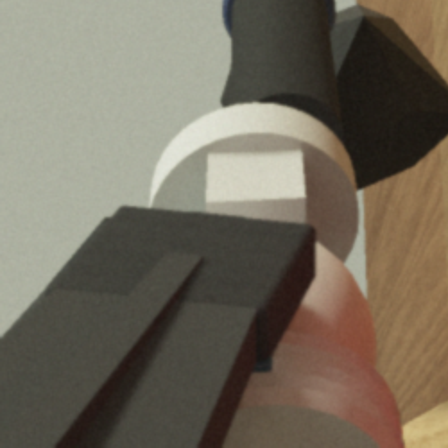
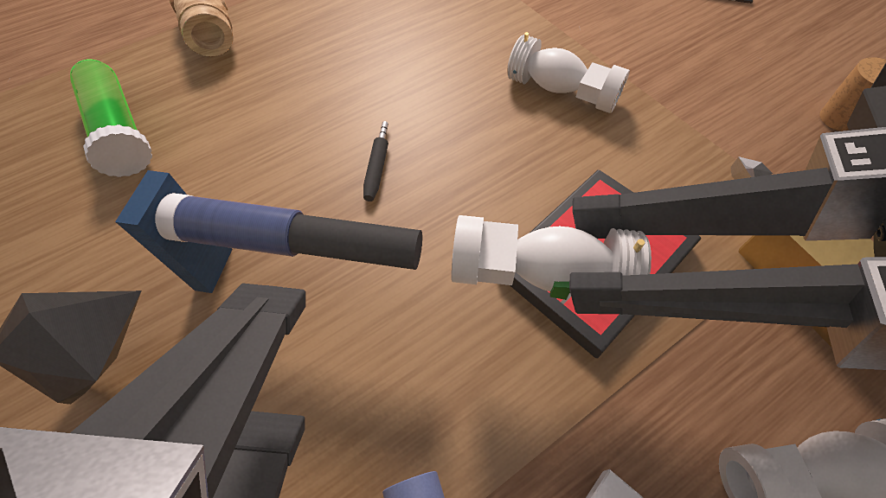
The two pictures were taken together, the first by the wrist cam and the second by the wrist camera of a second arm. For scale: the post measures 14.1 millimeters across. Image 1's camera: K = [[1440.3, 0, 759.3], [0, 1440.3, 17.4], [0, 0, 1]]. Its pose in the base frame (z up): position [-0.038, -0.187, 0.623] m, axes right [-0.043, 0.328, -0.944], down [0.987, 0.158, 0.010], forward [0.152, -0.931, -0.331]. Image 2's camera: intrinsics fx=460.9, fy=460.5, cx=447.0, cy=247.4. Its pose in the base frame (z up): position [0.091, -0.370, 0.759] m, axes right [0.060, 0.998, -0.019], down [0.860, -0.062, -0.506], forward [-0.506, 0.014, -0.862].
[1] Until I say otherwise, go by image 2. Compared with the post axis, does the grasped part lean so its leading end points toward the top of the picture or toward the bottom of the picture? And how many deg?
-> 2 degrees down
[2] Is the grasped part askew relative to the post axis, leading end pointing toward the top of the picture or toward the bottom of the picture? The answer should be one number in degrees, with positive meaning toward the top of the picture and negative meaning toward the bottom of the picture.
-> -2
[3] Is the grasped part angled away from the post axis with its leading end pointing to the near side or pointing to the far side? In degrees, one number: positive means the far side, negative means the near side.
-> -1
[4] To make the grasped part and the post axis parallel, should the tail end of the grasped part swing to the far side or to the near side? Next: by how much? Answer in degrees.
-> 1 degree to the near side
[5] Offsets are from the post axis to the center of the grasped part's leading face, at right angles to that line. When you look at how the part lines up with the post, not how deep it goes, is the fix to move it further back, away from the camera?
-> Yes
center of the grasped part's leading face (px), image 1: x=255, y=190
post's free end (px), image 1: x=286, y=142
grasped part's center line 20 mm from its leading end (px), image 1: x=256, y=273
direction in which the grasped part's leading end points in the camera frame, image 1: [-0.32, -0.34, 0.88]
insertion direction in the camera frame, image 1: [-0.31, -0.37, 0.87]
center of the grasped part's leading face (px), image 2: x=455, y=248
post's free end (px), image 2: x=418, y=250
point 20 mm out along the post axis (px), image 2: x=474, y=257
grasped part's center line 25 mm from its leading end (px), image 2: x=529, y=256
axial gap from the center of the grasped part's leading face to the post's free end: 13.1 mm
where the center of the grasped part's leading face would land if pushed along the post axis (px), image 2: x=417, y=243
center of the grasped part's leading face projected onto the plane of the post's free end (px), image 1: x=255, y=141
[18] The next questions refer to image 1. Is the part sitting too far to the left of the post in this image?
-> Yes
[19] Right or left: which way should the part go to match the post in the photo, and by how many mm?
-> Right, 3.9 mm
